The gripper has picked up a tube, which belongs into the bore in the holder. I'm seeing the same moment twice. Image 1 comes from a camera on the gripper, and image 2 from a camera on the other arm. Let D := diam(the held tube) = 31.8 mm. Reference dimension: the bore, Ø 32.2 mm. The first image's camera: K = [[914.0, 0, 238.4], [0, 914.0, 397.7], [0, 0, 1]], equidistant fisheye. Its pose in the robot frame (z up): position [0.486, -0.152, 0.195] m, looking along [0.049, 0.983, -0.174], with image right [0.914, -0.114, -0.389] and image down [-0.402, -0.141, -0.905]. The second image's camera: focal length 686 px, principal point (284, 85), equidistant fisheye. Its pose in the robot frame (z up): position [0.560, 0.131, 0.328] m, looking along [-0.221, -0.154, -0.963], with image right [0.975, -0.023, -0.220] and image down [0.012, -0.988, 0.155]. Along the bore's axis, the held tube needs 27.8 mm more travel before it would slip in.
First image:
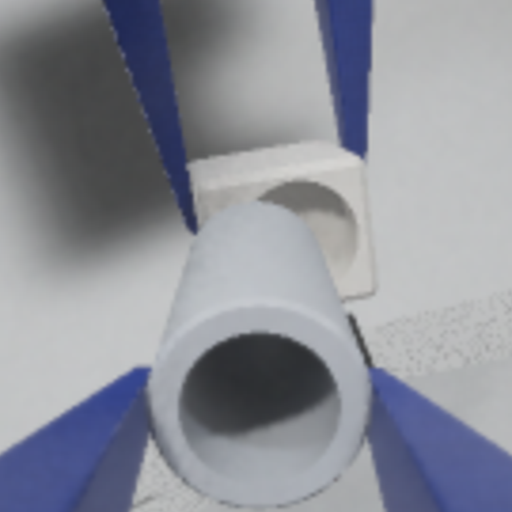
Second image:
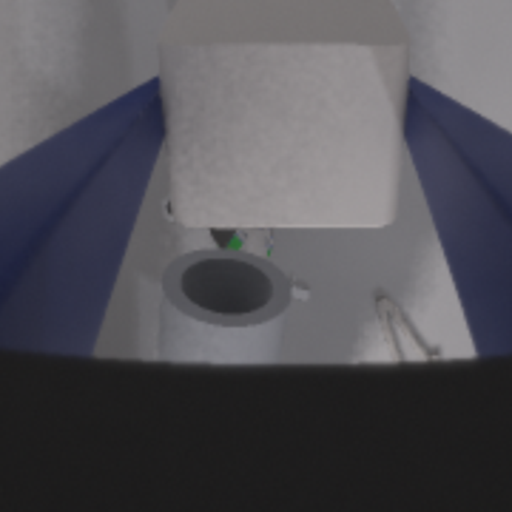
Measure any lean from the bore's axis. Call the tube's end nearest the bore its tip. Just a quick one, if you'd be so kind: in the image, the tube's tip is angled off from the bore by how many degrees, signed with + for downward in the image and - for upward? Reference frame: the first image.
+2.2°
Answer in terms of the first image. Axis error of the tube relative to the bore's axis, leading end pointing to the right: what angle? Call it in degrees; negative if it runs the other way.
8.3
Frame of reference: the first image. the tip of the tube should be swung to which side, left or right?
left
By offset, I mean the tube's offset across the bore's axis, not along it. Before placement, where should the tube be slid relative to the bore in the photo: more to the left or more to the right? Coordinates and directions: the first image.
It should be slid more to the right.
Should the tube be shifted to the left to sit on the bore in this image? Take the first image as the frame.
No
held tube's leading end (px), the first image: (255, 268)
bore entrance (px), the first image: (300, 240)
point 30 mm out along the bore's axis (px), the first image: (325, 268)
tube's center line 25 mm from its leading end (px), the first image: (256, 294)
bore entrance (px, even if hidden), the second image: (293, 182)
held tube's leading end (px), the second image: (226, 284)
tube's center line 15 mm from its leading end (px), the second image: (221, 330)
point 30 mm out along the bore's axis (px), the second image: (293, 286)
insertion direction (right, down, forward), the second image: [0.00, -0.92, -0.39]
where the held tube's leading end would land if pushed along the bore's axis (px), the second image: (221, 187)
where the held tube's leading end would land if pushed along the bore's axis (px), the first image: (239, 242)
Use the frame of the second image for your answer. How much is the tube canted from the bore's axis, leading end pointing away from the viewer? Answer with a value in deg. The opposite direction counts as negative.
3.0
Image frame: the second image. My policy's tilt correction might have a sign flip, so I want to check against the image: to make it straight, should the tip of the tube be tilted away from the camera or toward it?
The tip should be tilted toward the camera.
